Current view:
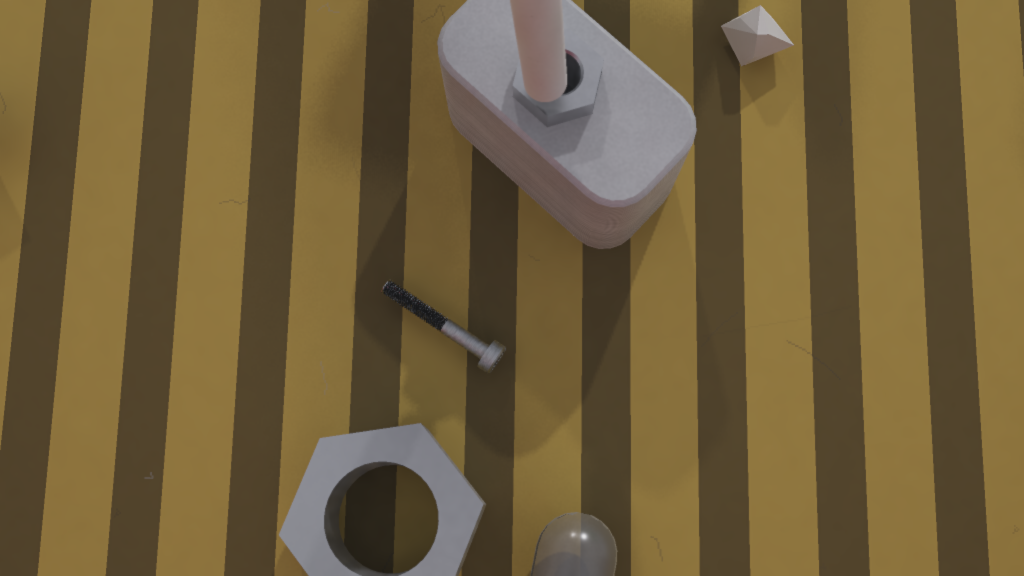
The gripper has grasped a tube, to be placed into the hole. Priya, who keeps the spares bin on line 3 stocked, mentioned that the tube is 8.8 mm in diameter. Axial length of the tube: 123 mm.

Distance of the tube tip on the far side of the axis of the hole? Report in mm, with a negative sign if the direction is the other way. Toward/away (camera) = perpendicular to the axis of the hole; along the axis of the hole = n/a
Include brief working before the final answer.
Lower end at x=545, y=81, hole at x=558, y=72
Gap along the axis ≈ 5.6 mm
Pushed straight in, it lands at x=544, y=91
Its miss has a component of 20.2 px closer to the camera
Scale that way ≈ 4.58 px/mm
Offset = 20.2 / 4.58 = 4.4 mm
Answer: -4.4

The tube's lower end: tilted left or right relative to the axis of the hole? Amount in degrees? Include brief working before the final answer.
Lower end at x=545, y=81
30 mm back along its center line: x=538, y=18
If it were straight, that would be at x=548, y=19
The difference has a component of 10.6 px left
At about 5.68 px/mm, that's 10.6 / 5.68 = 1.9 mm
Its upper end leans asin(1.9 / 30) = 4° that way, so its lower end points right
Answer: 4° right

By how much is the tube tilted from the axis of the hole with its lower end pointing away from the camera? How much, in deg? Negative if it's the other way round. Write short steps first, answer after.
Lower end at x=545, y=81
30 mm back along its center line: x=538, y=18
If it were straight, that would be at x=548, y=19
The difference has a component of 0.1 px closer to the camera
At about 5.33 px/mm, that's 0.1 / 5.33 = 0.0 mm
Its upper end leans asin(0.0 / 30) = 0° that way
Answer: 0
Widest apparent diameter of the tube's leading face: 43 px
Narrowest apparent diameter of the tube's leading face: 41 px
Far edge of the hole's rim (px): x=559, y=50
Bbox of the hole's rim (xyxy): [535, 50, 581, 93]
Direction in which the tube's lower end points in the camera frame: [0.07, 0.19, 0.98]
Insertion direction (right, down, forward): [0.01, 0.19, 0.98]
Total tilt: 4°
